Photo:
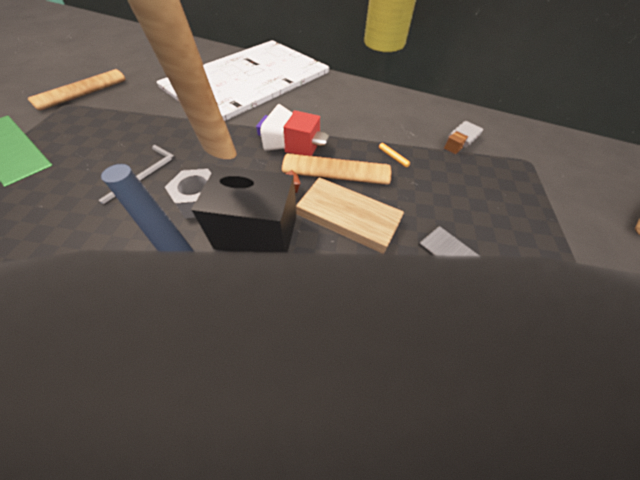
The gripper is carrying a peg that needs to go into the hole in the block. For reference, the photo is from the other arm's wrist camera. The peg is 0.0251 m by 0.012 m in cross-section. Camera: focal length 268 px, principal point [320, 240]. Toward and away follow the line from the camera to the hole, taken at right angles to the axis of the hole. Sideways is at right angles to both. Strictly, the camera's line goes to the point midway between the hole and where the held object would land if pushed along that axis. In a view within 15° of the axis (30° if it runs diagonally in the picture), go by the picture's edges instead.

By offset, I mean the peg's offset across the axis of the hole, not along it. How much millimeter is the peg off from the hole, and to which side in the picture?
4 mm to the left
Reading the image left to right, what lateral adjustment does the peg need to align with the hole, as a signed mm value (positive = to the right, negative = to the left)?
+4 mm
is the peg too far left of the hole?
yes
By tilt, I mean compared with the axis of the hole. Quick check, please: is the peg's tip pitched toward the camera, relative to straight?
No
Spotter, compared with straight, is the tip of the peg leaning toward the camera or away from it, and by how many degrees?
Away from the camera, 6.0°
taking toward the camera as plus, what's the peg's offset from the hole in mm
+2 mm
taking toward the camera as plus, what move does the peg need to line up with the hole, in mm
-2 mm
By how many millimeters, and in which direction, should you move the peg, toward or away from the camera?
2 mm away from the camera
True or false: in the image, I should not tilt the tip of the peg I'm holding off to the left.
False
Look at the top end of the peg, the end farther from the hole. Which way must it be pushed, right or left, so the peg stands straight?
Right
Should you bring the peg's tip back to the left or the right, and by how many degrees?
The left, 4.2°
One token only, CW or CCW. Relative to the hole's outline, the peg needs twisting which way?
CCW
